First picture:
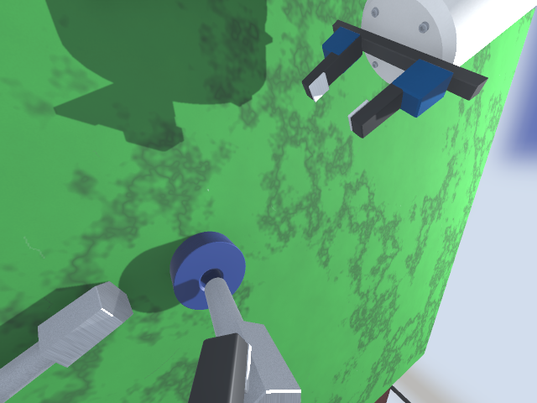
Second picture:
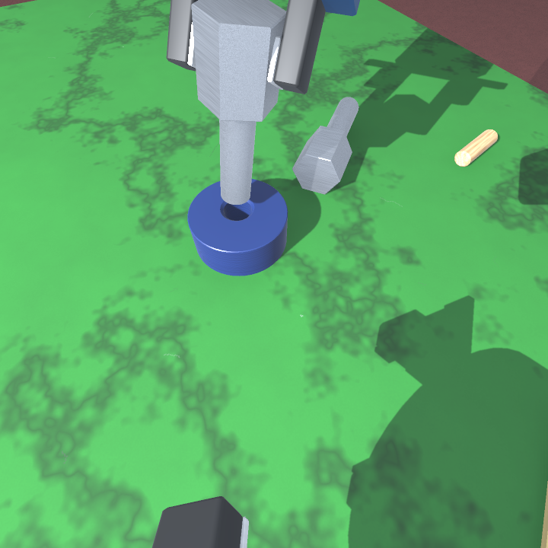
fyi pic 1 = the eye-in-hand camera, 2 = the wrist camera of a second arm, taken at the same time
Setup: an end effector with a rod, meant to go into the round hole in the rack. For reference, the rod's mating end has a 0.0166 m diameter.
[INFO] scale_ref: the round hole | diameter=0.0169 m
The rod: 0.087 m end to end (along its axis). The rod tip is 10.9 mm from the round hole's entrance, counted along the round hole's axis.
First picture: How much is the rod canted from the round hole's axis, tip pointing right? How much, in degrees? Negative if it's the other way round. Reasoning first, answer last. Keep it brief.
Tip at (215, 287)
50 mm back along its center line: (235, 343)
If it were straight, that would be at (245, 343)
The difference has a component of 9.0 px left
At about 2.12 px/mm, that's 9.0 / 2.12 = 4.2 mm
Its tail end leans asin(4.2 / 50) = 5° that way, so its tip points right
=> +5

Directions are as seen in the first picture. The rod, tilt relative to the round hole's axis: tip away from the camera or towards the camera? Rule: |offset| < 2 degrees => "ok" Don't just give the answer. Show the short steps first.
Tip at (215, 287)
50 mm back along its center line: (235, 343)
If it were straight, that would be at (245, 343)
The difference has a component of 5.7 px towards the camera
At about 1.26 px/mm, that's 5.7 / 1.26 = 4.5 mm
Its tail end leans asin(4.5 / 50) = 5° that way, so its tip points away from the camera
=> away
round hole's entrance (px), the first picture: (211, 279)
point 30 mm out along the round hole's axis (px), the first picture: (224, 304)
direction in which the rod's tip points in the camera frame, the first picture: [-0.41, -0.16, 0.90]
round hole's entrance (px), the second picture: (237, 207)
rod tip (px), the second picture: (235, 194)
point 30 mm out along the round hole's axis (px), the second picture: (231, 166)
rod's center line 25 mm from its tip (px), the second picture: (236, 156)
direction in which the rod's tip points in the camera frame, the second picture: [-0.12, 0.55, 0.82]
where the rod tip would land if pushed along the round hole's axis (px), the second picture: (237, 207)
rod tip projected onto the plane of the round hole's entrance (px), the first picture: (211, 279)
